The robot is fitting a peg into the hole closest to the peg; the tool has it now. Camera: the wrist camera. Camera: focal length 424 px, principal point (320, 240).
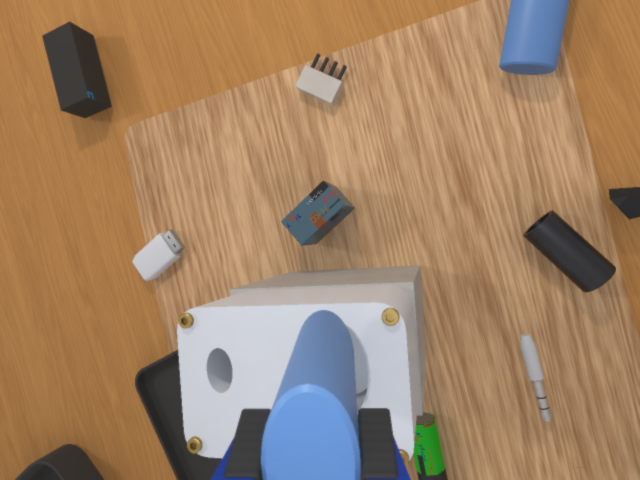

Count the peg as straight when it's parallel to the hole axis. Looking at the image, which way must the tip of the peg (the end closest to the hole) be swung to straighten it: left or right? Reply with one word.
right

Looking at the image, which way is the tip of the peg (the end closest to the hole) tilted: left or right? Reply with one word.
left

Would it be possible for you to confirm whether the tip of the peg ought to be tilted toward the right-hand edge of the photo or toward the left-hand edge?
It ought to be tilted toward the right-hand edge.

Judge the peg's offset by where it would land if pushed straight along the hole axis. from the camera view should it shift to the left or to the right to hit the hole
to the right

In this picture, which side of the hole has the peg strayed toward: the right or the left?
It has strayed toward the left.

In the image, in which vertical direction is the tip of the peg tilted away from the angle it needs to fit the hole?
Up

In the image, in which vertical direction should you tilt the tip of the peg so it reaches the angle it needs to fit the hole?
Down

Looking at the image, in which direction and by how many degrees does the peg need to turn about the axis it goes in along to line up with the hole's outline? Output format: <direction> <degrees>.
counterclockwise 2.8

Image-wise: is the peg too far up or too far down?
Too far up

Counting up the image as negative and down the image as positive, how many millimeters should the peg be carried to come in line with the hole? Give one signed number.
+9.6 mm
